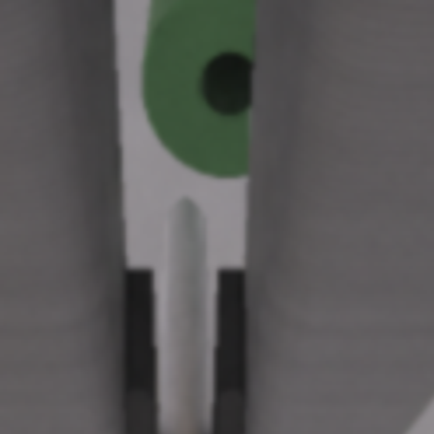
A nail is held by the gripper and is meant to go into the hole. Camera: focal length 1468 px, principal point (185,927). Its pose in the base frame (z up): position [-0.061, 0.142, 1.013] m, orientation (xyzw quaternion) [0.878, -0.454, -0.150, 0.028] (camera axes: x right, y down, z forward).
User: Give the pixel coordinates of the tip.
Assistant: (185,199)

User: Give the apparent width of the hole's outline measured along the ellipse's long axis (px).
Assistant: 65

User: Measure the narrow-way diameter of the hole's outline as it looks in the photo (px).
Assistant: 58

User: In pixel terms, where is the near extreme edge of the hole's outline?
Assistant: (231,53)

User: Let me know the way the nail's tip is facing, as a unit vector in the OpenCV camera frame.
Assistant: [0.00, -0.72, 0.69]

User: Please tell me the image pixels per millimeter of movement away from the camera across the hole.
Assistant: 13.7

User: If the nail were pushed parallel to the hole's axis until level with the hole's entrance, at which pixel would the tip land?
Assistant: (187,168)

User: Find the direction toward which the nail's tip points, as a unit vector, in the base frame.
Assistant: [0.37, 0.48, -0.79]

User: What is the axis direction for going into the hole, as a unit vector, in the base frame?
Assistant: [0.38, 0.47, -0.80]

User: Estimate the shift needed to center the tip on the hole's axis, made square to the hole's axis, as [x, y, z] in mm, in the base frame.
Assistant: [6.6, -0.7, 2.8]

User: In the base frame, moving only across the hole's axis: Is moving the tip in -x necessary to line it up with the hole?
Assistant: no

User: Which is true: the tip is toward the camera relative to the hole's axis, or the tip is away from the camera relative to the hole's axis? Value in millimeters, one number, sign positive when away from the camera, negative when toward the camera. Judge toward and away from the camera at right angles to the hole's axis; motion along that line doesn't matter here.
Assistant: 6

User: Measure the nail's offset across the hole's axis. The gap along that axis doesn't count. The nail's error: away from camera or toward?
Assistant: Away from the camera.
